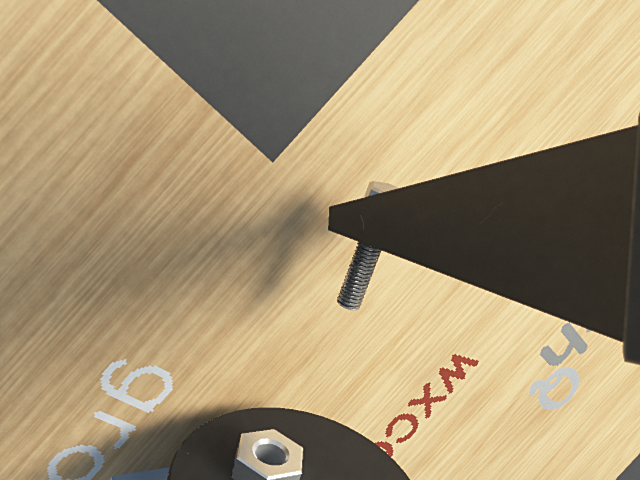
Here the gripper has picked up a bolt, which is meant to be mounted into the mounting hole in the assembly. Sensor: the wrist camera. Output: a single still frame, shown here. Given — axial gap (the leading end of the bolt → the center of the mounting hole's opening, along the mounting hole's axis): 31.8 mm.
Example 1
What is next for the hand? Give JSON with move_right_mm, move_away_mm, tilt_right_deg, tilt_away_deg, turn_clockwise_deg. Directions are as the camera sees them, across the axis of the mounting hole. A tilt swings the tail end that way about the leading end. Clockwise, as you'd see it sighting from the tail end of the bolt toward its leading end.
{"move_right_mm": -6.6, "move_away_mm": -19.5, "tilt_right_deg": -2, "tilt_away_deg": -2, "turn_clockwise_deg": 0}
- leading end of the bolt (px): [347, 304]
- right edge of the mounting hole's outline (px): [286, 456]
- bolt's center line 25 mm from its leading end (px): [383, 208]
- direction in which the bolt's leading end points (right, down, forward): [-0.31, 0.89, 0.34]
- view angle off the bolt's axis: 66 degrees
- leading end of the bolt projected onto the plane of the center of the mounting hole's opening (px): [312, 411]
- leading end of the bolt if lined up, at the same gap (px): [307, 334]
